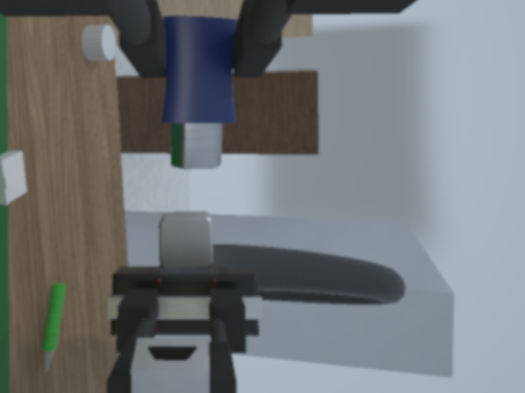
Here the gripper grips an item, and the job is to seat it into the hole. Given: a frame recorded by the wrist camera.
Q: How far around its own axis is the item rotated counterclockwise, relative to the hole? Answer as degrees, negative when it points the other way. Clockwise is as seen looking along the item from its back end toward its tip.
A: 14
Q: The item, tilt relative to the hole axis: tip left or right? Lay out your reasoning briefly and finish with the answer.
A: Tip at (198, 167)
30 mm back along its center line: (199, 71)
If it were straight, that would be at (197, 72)
The difference has a component of 2.6 px right
At about 3.24 px/mm, that's 2.6 / 3.24 = 0.8 mm
Its back end leans asin(0.8 / 30) = 2° that way, so its tip points left
Answer: left
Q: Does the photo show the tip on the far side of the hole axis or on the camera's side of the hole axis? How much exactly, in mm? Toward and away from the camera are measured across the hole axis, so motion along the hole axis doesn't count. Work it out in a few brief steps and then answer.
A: Tip at (198, 167), hole at (171, 353)
Gap along the axis ≈ 67.4 mm
Pushed straight in, it lands at (199, 360)
Its miss has a component of 8.0 px towards the camera
Scale that way ≈ 2.14 px/mm
Offset = 8.0 / 2.14 = 3.7 mm
Answer: 3.7 mm to the camera's side
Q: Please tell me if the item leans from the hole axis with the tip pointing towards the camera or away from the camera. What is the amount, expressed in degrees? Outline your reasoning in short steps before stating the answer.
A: If it were straight, the item would be seen about 73° from end-on
It's seen about 79° from end-on
Its back end leans 79 - 73 = 6° away from the camera, so its tip points towards the camera
Answer: 6° towards
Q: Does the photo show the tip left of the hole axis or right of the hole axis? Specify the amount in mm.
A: 9.3 mm right
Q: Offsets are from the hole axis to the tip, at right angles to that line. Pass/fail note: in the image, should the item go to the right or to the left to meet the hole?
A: To the left
